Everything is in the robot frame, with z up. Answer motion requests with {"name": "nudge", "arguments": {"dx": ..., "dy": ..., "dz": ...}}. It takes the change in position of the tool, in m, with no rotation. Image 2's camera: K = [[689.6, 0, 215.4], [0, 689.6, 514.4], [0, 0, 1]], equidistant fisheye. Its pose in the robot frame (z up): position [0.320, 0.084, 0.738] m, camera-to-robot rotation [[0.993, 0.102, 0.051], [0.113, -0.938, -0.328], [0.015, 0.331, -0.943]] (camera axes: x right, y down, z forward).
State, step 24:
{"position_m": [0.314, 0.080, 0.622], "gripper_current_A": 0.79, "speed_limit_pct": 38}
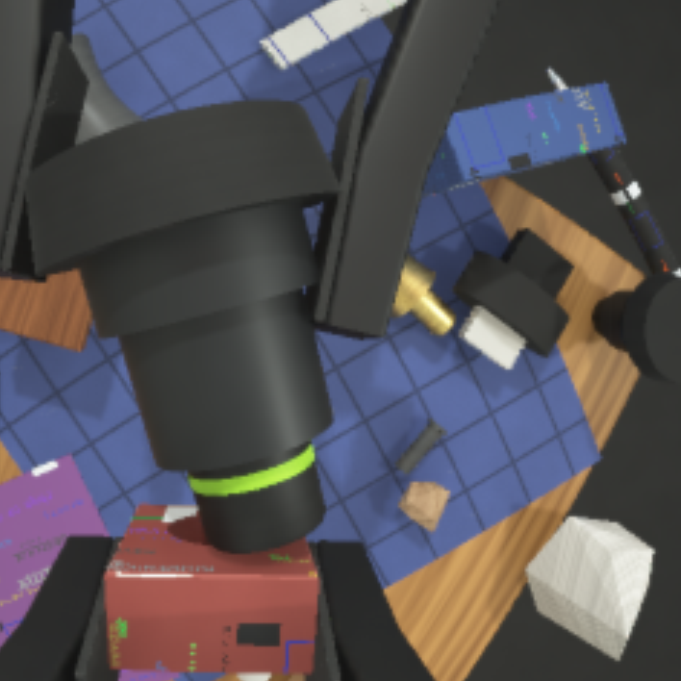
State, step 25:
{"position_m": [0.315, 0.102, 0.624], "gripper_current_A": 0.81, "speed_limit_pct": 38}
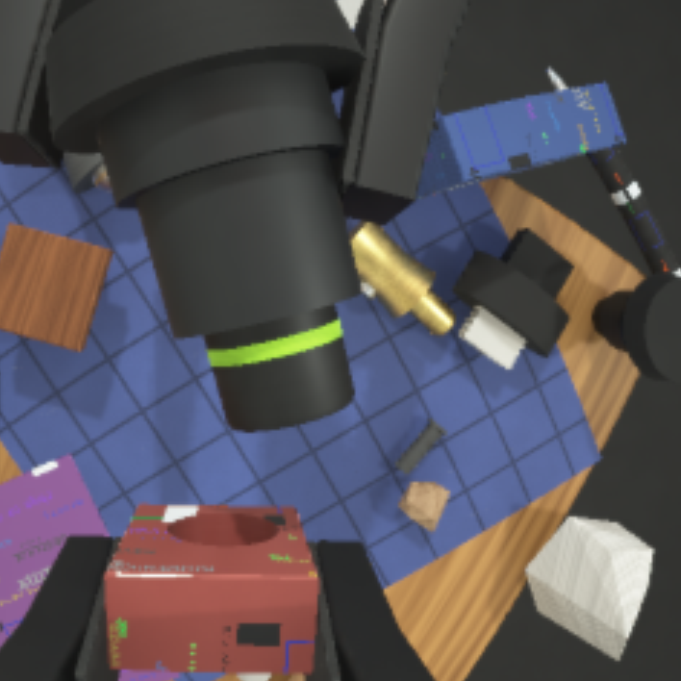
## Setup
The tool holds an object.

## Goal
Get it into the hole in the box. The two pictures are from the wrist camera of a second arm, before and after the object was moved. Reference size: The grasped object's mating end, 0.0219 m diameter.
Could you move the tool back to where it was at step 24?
{"name": "nudge", "arguments": {"dx": -0.001, "dy": -0.022, "dz": -0.002}}
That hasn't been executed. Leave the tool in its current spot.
{"name": "nudge", "arguments": {"dx": 0.000, "dy": 0.000, "dz": 0.000}}
